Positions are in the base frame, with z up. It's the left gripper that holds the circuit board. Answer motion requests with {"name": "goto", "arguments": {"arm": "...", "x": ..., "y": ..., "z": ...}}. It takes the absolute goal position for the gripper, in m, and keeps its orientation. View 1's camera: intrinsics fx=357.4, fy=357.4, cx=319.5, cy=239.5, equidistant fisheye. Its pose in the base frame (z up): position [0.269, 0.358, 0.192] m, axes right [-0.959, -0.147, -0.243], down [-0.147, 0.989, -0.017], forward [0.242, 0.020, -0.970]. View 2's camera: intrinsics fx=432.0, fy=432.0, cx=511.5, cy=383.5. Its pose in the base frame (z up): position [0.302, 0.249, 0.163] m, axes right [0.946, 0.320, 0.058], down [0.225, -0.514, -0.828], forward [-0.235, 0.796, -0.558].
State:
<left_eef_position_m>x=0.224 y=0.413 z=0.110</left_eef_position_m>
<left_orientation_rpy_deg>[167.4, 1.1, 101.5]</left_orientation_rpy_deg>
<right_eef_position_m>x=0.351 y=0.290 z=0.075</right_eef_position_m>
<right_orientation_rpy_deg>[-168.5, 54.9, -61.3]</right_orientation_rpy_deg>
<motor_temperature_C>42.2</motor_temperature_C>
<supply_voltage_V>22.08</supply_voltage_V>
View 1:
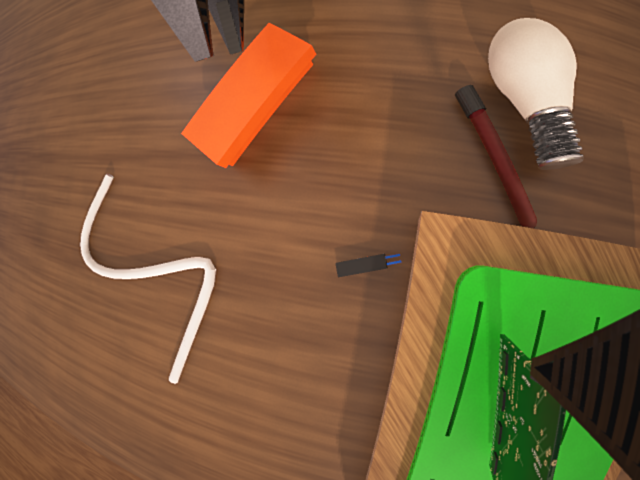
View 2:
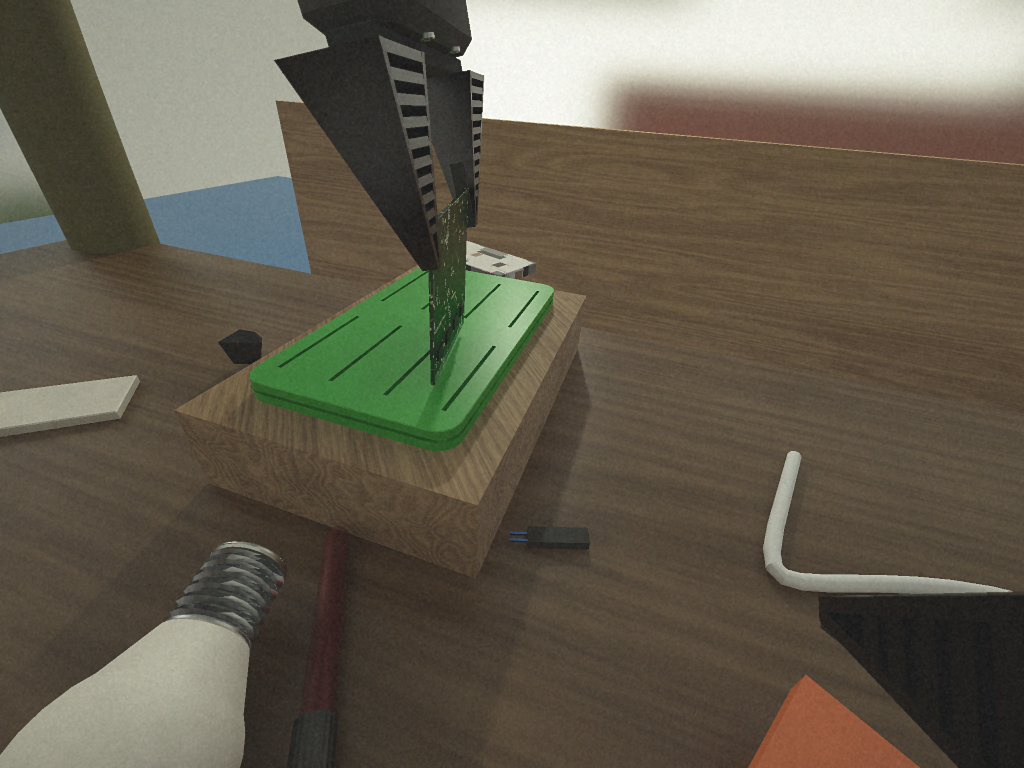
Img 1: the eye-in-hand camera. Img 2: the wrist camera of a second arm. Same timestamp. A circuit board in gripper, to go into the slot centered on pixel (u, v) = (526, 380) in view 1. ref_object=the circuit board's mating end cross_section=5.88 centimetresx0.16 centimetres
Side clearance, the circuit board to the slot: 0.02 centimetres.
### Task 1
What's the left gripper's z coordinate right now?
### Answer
0.110
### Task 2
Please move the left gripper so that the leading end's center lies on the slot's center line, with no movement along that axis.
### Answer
{"name": "goto", "arguments": {"arm": "left", "x": 0.213, "y": 0.403, "z": 0.110}}
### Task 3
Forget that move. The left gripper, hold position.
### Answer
{"name": "goto", "arguments": {"arm": "left", "x": 0.224, "y": 0.413, "z": 0.110}}
